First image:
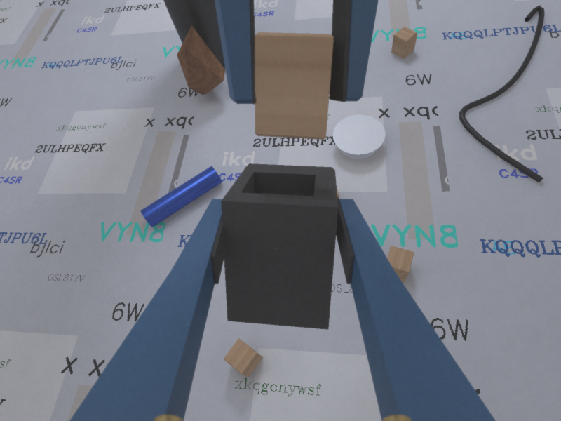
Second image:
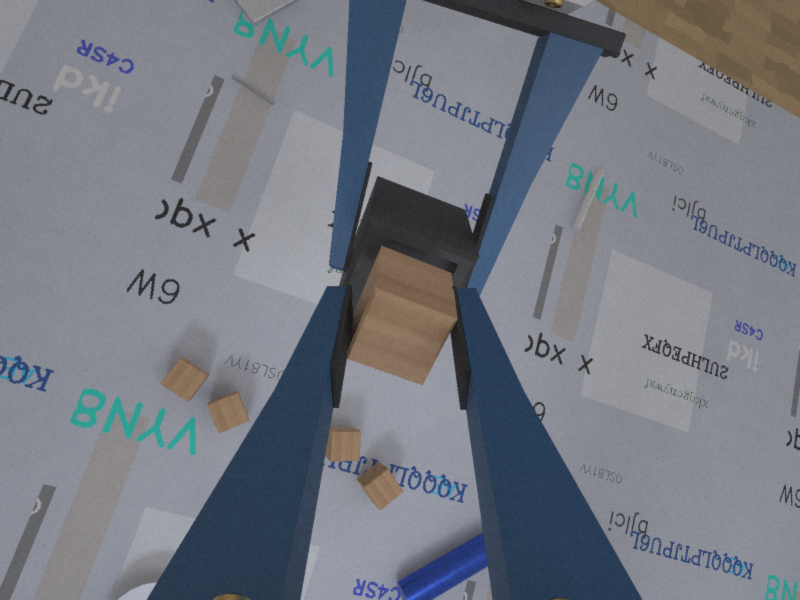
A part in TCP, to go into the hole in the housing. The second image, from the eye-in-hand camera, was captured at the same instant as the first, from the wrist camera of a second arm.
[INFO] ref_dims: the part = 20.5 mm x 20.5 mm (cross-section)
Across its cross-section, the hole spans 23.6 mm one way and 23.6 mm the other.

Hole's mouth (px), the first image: (280, 183)
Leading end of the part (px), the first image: (293, 131)
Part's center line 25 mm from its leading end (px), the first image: (297, 43)
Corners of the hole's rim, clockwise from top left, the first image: (253, 171), (315, 174), (313, 196), (240, 192)
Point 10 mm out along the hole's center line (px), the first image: (281, 154)
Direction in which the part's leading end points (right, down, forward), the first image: [-0.03, 0.92, 0.40]
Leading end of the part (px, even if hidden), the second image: (402, 289)
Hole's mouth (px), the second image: (409, 283)
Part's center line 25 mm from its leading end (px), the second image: (399, 335)
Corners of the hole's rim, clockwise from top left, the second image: (387, 238), (458, 264), (429, 324), (362, 301)
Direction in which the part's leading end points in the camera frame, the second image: [0.03, -0.47, 0.88]
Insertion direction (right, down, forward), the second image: [0.01, -0.47, 0.88]
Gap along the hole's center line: 19.1 mm
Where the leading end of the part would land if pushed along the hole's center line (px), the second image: (403, 262)
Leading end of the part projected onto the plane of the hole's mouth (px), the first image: (291, 189)
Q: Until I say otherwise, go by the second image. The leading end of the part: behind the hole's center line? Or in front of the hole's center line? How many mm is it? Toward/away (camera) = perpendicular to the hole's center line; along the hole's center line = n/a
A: In front, 7.2 mm
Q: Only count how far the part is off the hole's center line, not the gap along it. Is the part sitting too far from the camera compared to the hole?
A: No
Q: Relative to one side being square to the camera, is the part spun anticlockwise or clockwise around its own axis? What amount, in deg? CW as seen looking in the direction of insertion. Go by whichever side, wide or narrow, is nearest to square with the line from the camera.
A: Clockwise, 19°
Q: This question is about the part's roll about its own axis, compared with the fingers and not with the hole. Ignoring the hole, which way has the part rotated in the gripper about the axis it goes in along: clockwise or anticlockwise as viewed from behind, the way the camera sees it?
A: clockwise
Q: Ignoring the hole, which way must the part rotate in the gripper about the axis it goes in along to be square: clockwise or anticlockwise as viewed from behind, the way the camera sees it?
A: anticlockwise
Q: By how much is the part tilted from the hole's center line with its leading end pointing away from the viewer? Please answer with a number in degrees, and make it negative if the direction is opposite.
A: 0
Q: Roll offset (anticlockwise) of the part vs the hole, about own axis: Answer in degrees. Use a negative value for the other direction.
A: -1
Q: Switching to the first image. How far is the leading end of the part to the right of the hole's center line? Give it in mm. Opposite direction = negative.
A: 3.8
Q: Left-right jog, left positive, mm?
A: 3.8 mm
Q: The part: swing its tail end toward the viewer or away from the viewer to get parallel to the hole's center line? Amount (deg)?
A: 0°
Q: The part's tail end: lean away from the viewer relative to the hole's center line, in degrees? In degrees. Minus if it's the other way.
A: 0
